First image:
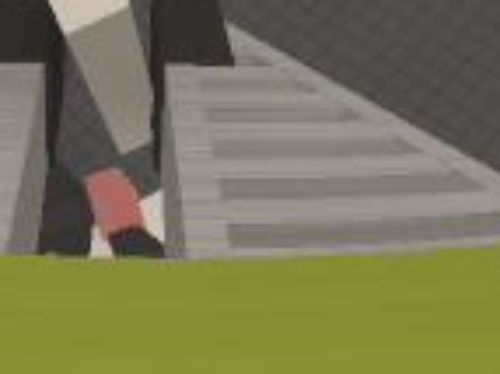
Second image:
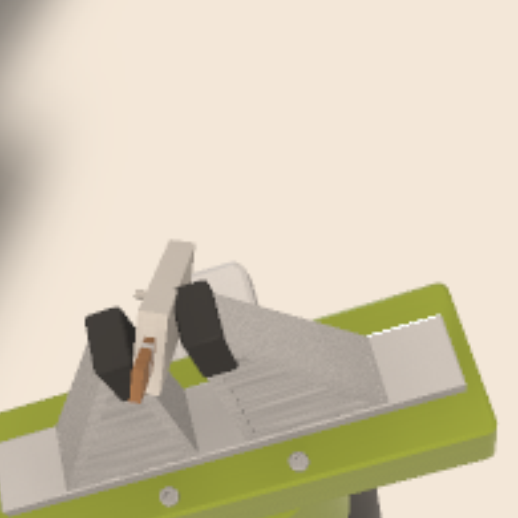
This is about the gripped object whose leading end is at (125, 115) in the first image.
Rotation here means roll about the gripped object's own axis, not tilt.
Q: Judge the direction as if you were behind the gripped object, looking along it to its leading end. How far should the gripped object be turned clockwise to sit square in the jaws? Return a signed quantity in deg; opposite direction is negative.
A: 25
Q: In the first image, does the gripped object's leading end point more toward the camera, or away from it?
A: away
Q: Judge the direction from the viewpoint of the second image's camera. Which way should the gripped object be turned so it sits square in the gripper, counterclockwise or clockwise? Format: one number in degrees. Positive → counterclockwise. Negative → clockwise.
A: 25
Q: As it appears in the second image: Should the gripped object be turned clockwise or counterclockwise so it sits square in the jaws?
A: counterclockwise
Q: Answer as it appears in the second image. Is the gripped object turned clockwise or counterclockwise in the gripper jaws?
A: clockwise
